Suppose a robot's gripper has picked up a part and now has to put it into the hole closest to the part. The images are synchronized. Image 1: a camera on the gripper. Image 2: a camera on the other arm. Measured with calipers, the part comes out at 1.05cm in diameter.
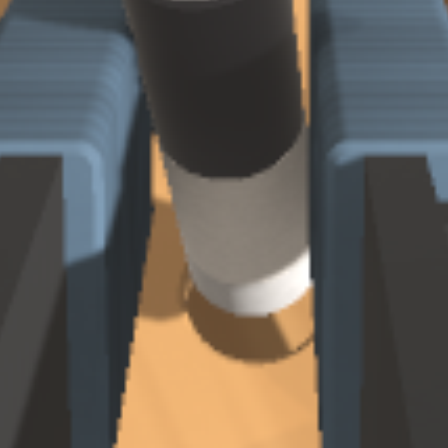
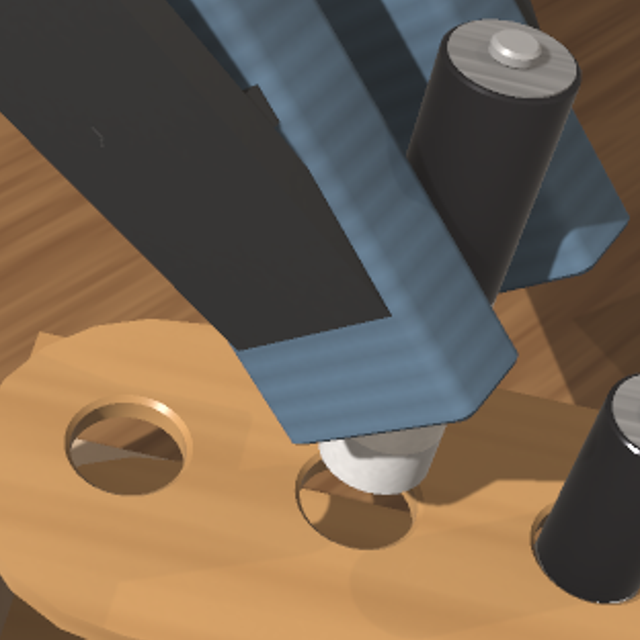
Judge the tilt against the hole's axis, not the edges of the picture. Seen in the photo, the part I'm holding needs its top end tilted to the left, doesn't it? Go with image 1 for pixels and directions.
No

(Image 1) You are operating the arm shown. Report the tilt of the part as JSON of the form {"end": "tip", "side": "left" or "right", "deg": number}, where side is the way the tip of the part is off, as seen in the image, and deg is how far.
{"end": "tip", "side": "right", "deg": 4.2}
